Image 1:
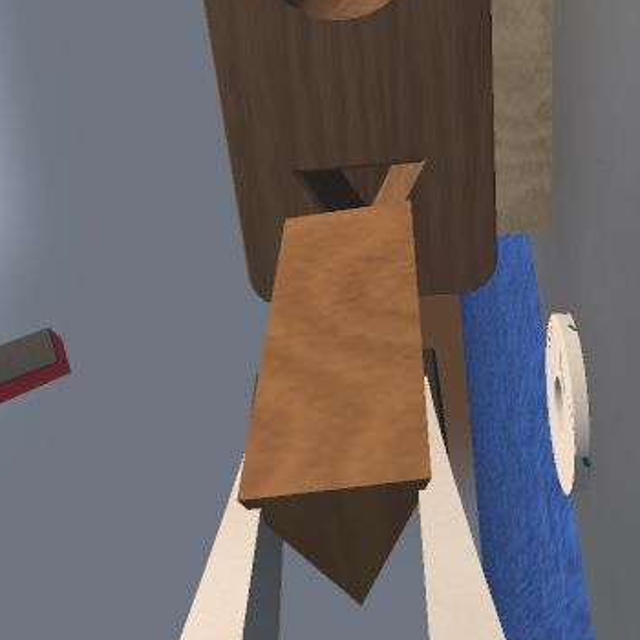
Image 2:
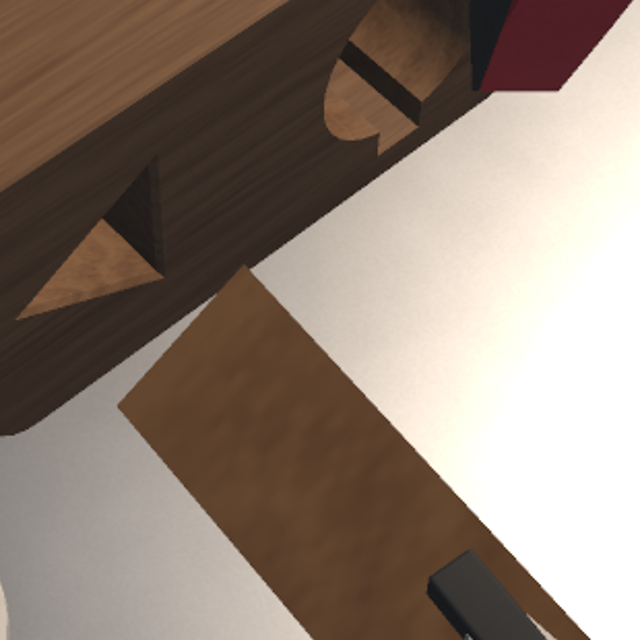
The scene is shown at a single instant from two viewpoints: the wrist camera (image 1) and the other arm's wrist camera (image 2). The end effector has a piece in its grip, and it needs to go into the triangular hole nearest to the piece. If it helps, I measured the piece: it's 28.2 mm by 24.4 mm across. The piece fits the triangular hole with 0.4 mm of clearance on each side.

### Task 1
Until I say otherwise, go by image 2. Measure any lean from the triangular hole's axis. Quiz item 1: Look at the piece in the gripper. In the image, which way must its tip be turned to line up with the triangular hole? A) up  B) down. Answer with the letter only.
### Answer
B
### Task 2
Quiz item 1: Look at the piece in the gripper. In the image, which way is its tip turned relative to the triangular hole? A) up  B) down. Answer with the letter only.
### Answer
A
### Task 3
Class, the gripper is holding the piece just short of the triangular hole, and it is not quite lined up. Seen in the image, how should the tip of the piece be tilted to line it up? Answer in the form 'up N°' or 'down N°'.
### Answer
down 3°
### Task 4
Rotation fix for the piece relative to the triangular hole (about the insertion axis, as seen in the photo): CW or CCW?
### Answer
CW
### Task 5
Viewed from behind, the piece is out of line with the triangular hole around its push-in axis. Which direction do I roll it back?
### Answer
Clockwise
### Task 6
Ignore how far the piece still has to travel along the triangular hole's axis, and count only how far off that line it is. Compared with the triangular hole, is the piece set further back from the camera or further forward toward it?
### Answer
Further forward
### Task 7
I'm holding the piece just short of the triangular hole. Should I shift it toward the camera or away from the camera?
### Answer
I should shift it away from the camera.
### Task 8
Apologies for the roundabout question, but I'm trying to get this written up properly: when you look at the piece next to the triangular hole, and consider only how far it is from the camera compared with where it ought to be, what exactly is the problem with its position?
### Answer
It's too close to the camera
